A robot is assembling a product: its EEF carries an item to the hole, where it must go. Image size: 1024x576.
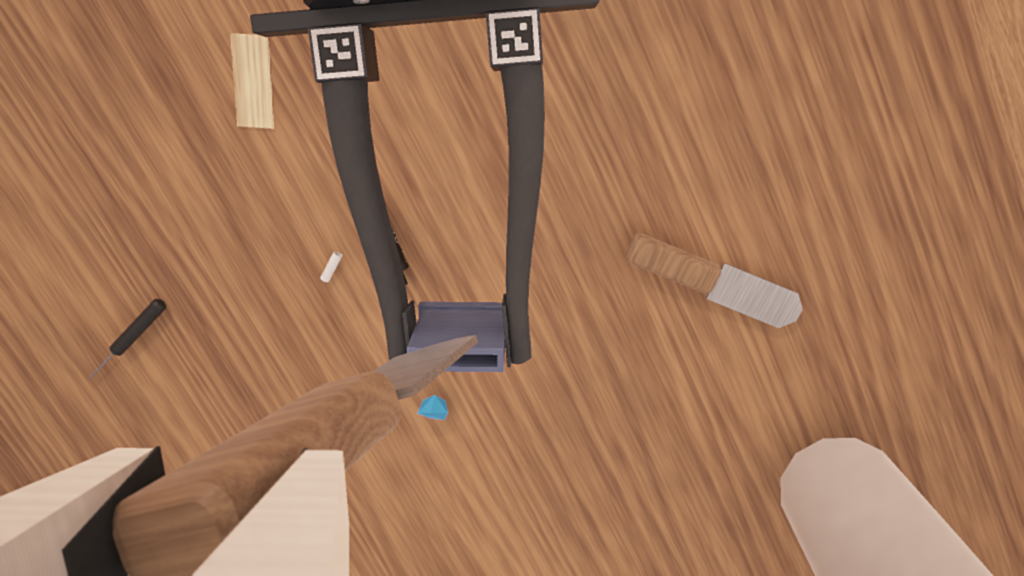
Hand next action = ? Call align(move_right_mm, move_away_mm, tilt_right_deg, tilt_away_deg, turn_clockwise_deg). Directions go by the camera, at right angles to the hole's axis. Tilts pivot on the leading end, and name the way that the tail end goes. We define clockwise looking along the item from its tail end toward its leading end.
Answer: align(4.8, 16.2, 14, 8, 19)
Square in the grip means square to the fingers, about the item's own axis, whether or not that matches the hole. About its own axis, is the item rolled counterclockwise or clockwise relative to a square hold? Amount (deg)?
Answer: 18 degrees counterclockwise
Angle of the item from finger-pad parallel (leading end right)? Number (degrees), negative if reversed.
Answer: 11
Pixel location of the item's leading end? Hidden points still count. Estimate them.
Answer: [444, 343]
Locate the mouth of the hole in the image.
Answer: [455, 360]
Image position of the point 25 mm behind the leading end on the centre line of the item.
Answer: [414, 364]
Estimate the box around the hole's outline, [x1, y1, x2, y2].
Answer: [413, 353, 497, 367]
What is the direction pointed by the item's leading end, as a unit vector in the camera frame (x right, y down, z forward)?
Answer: [0.21, -0.13, 0.97]
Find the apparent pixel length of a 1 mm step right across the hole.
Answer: 2.9
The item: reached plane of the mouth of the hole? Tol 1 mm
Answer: No
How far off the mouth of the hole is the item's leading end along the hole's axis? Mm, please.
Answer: 24.2 mm
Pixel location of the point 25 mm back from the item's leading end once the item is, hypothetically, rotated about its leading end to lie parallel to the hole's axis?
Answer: [433, 382]
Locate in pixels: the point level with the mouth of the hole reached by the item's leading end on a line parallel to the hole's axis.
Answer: [452, 314]
